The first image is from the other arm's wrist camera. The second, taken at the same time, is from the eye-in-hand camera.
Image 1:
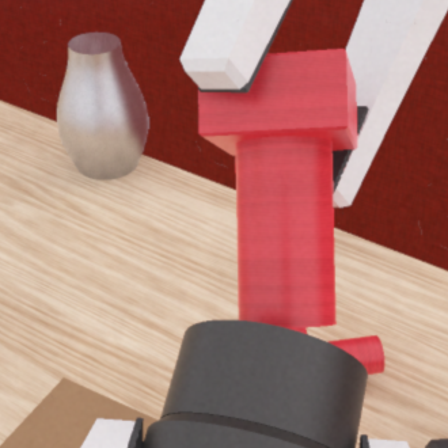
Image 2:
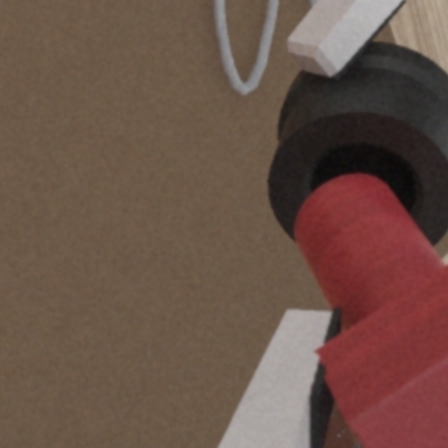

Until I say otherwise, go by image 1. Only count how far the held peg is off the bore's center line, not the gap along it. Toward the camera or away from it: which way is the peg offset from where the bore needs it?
Away
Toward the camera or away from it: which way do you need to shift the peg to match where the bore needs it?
Toward
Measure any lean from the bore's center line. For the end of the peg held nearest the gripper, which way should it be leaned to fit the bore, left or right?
right
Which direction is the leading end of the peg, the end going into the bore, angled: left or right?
right
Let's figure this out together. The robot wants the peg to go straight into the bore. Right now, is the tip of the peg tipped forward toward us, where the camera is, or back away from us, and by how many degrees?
Back away from us, 23.8 degrees.
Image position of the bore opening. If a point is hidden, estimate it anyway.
(274, 357)
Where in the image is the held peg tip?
(287, 324)
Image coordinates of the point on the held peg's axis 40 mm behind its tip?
(282, 99)
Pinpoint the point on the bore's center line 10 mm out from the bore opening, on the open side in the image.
(286, 304)
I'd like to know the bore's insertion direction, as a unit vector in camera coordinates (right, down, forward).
[-0.23, 0.86, -0.46]
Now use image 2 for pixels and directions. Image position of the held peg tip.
(346, 220)
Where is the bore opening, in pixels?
(362, 194)
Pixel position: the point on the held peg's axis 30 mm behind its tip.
(422, 341)
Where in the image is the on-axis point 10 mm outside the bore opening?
(355, 231)
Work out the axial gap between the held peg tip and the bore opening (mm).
7 mm
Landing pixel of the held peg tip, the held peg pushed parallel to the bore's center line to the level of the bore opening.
(351, 194)
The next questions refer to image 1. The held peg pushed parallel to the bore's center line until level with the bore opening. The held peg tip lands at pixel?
(278, 362)
